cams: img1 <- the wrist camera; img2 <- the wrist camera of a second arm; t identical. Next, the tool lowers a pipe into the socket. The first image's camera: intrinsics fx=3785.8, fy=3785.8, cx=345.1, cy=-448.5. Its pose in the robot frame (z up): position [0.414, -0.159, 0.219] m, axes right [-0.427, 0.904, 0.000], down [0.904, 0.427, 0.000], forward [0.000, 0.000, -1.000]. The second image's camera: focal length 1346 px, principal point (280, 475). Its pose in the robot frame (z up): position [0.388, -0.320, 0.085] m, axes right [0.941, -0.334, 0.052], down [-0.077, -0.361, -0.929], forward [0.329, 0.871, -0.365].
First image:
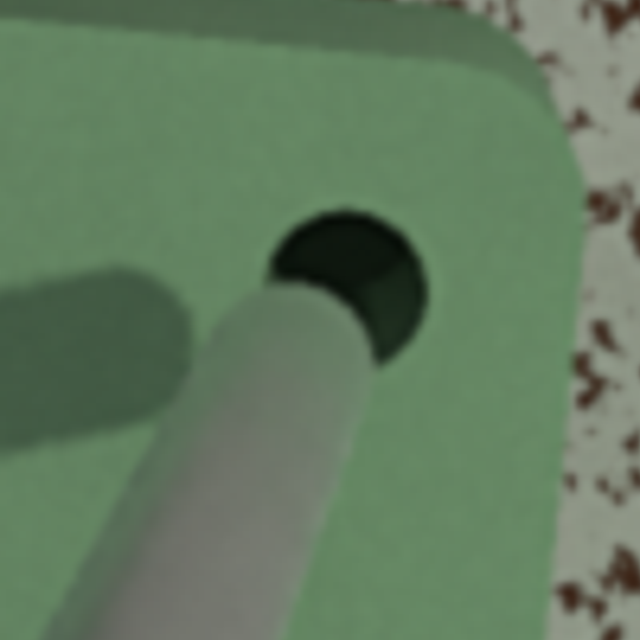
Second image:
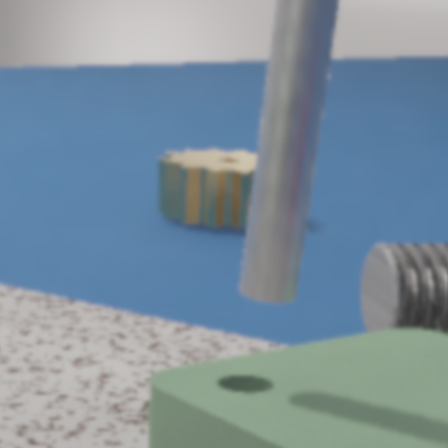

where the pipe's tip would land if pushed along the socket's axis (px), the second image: (262, 387)
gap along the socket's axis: 13.8 mm
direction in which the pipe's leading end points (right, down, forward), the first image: [0.09, -0.02, 1.00]
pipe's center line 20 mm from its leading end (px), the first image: (237, 482)
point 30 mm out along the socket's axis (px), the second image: (254, 175)
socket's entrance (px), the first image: (345, 292)

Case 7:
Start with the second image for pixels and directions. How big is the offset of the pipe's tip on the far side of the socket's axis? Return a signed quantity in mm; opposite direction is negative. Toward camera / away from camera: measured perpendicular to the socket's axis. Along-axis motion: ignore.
-1.2

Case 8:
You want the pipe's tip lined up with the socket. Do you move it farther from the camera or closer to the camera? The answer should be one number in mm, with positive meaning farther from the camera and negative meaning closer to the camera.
1.2
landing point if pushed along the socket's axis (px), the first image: (293, 310)

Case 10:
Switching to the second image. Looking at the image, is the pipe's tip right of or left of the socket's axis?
right

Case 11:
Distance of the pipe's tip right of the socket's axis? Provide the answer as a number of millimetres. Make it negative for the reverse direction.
2.5
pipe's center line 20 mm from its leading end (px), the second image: (287, 151)
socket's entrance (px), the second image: (245, 383)
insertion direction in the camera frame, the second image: [-0.05, 0.93, 0.37]
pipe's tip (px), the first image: (289, 368)
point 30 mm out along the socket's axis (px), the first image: (345, 427)

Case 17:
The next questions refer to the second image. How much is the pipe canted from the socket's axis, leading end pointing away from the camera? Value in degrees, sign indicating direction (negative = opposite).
3
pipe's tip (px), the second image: (267, 294)

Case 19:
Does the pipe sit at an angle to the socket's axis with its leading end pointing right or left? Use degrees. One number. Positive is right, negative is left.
-5
